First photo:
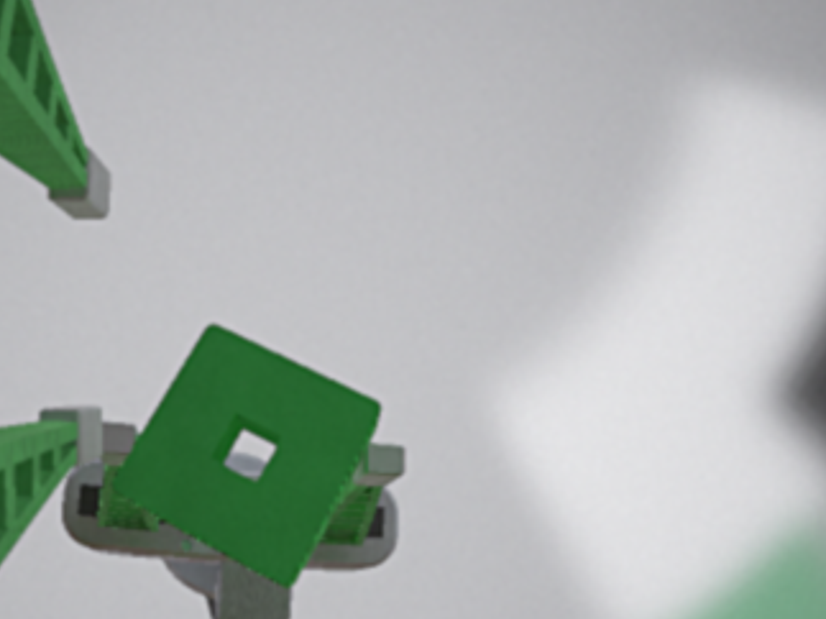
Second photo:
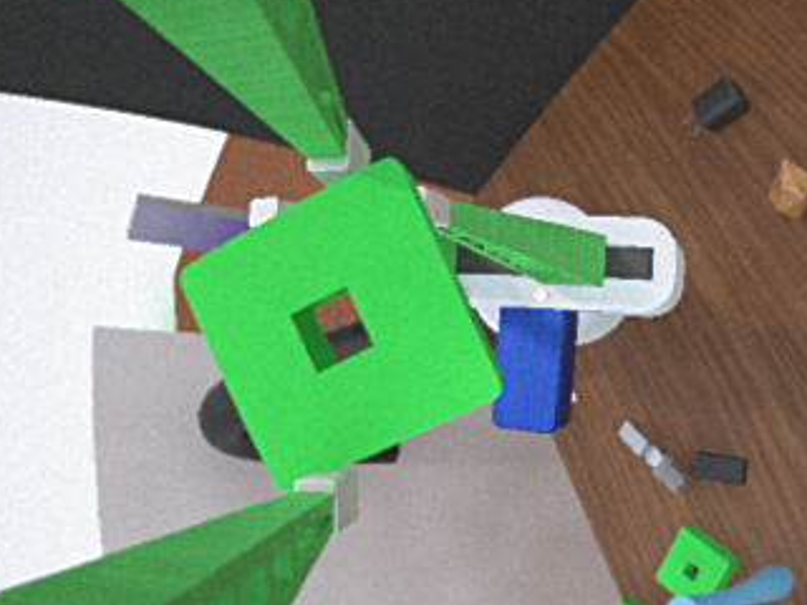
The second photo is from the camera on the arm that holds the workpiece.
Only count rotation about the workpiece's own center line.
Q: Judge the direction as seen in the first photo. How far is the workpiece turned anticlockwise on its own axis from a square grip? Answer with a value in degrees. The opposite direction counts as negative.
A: -25
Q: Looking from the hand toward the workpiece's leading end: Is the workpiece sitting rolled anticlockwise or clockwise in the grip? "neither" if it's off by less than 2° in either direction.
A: anticlockwise
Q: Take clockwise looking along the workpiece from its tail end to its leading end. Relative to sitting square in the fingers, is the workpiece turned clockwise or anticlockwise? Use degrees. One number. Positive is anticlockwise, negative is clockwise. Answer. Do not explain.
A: 25
